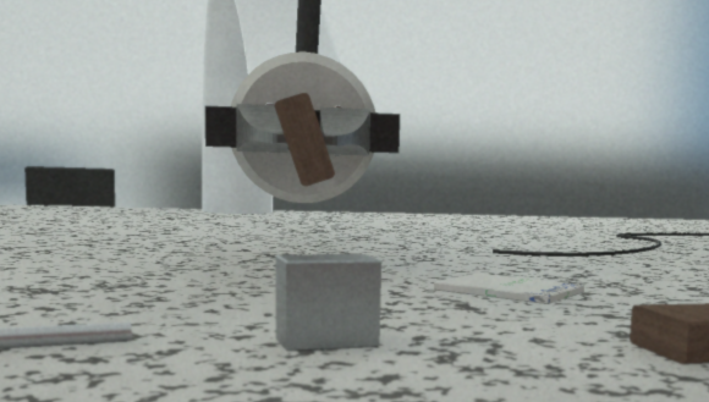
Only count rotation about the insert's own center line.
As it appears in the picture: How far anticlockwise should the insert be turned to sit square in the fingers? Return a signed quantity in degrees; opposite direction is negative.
-19
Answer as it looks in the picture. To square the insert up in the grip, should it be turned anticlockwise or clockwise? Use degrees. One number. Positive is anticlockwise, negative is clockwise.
-19
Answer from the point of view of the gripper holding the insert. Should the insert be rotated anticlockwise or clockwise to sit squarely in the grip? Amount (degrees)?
Anticlockwise, 19 degrees
